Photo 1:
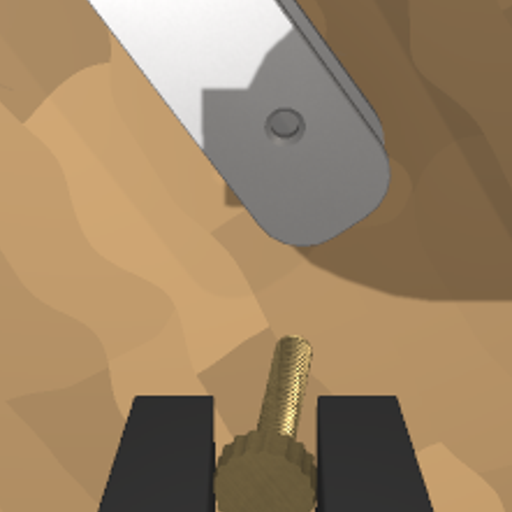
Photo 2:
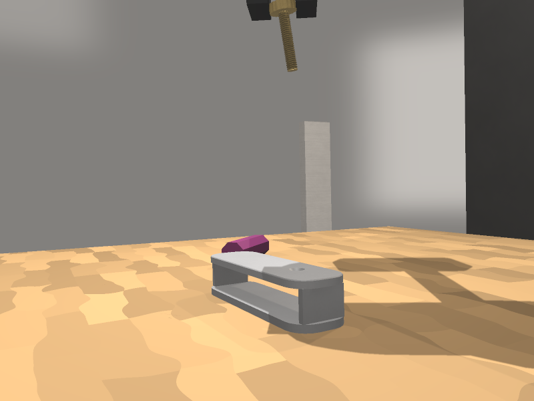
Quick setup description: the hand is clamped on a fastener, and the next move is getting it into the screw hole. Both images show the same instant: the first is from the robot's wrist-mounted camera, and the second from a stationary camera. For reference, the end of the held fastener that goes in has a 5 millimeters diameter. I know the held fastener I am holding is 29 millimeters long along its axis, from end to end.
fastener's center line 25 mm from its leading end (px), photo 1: [268, 470]
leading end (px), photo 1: [294, 349]
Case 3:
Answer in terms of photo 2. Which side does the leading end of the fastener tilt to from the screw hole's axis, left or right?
right
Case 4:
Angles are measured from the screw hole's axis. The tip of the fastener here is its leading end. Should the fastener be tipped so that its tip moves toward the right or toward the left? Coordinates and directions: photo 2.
Its tip should move toward the left.
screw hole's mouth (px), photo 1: [285, 127]
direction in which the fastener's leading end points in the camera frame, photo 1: [0.14, -0.43, 0.89]
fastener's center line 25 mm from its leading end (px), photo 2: [283, 13]
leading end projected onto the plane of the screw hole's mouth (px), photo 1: [285, 121]
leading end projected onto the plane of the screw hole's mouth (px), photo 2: [296, 268]
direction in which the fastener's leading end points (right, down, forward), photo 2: [0.17, 0.98, 0.12]
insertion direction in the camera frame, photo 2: [0.02, 1.00, 0.02]
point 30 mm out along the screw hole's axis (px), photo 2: [295, 202]
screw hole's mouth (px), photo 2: [296, 269]
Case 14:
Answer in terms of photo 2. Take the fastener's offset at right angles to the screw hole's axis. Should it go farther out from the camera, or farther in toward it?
Farther in toward the camera, 1 mm.
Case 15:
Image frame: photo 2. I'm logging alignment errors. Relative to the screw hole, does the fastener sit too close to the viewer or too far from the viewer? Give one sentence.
It sits too far from the viewer.
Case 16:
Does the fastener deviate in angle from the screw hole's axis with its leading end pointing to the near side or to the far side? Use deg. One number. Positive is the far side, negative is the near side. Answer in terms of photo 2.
+6
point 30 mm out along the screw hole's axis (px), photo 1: [287, 188]
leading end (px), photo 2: [292, 70]
